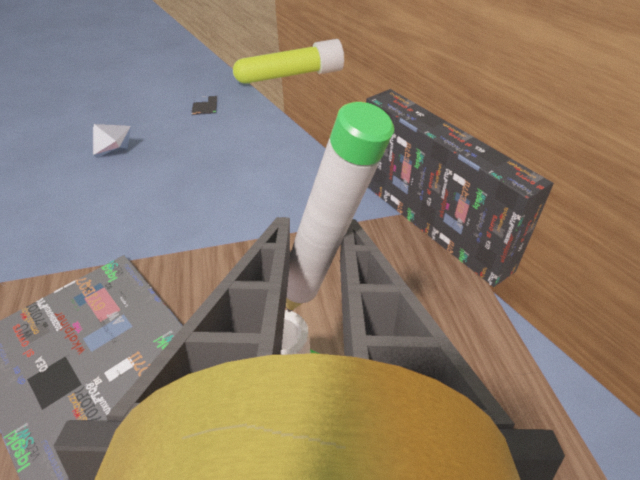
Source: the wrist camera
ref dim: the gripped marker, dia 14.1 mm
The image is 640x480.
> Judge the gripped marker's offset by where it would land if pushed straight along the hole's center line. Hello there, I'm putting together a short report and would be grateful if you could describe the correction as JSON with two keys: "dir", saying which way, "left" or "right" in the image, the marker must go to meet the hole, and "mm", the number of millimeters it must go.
{"dir": "left", "mm": 4.6}
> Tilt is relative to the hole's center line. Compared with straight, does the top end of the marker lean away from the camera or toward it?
toward
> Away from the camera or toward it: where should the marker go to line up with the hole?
Toward it
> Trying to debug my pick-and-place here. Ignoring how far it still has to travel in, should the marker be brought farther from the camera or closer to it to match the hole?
Closer
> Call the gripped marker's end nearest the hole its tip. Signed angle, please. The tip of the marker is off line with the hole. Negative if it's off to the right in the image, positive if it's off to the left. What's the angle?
14°
